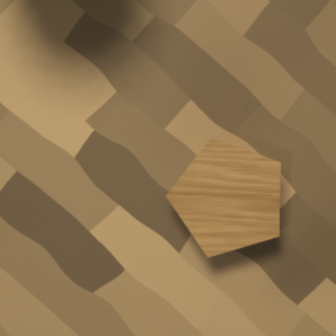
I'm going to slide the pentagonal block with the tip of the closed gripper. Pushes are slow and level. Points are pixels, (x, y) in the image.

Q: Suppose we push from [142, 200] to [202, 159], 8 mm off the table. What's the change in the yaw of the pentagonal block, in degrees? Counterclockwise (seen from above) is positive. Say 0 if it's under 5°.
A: -30
